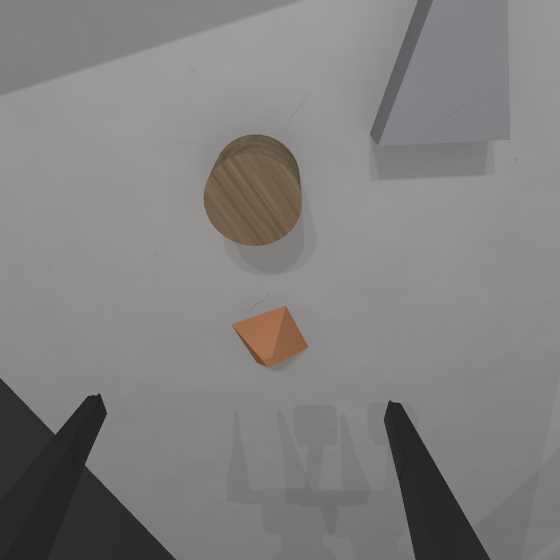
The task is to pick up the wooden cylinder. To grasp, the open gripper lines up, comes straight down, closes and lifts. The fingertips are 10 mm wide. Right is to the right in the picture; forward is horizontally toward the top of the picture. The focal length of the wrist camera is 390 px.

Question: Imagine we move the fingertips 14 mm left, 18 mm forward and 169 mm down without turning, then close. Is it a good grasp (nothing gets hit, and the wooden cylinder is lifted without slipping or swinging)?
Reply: Yes

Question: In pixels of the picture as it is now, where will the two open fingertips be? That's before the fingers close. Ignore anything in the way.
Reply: (172, 176) and (314, 180)

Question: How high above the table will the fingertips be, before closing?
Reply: 14 mm

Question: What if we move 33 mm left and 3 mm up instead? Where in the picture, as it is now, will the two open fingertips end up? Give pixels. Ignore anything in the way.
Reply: (2, 410) and (289, 417)

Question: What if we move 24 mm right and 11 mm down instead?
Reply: (181, 378) and (445, 384)

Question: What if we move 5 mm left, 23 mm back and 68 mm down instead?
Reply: (157, 321) and (342, 326)

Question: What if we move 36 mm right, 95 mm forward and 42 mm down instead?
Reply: (201, 67) and (531, 76)

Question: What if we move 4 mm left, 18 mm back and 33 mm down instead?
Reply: (134, 367) and (353, 372)

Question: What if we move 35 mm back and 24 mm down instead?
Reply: (145, 410) and (362, 415)

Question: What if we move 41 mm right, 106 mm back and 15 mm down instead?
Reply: (246, 511) and (428, 515)

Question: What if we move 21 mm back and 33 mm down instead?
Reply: (144, 371) and (362, 377)
